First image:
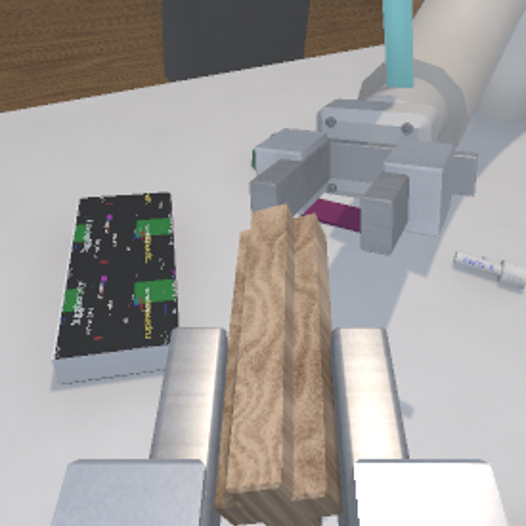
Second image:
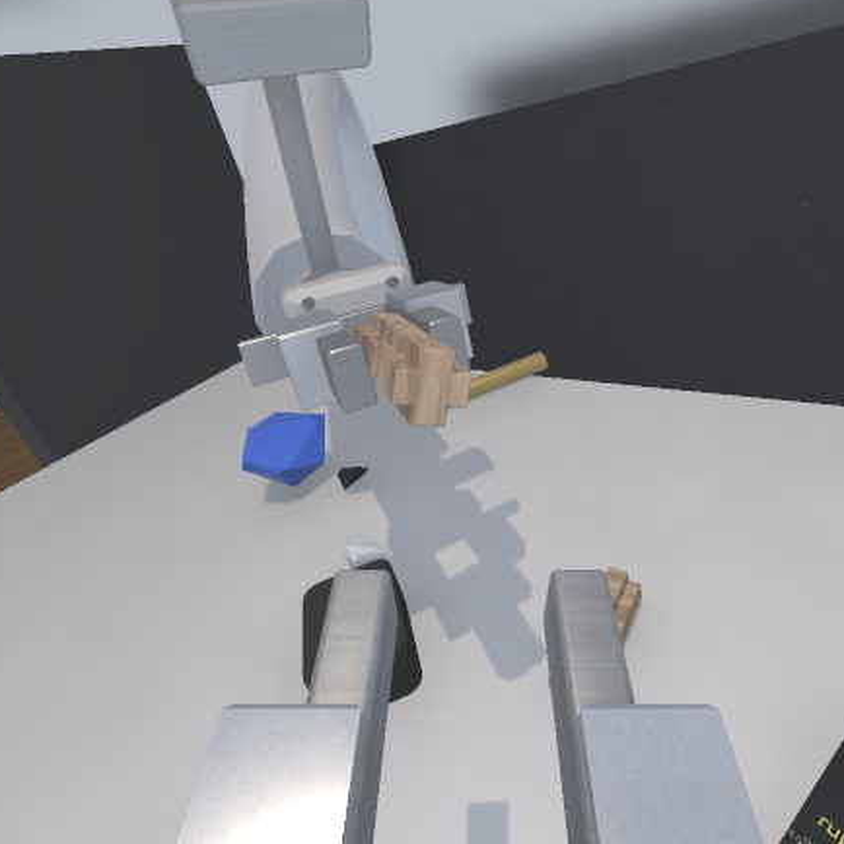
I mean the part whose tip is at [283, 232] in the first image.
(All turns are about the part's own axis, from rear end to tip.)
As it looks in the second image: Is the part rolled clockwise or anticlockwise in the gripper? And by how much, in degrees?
Clockwise, 21 degrees
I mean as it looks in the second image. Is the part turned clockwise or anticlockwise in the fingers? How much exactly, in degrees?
Clockwise, 21 degrees
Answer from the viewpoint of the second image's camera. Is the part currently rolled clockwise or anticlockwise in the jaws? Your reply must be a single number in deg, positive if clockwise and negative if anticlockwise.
+21
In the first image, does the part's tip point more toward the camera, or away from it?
Away
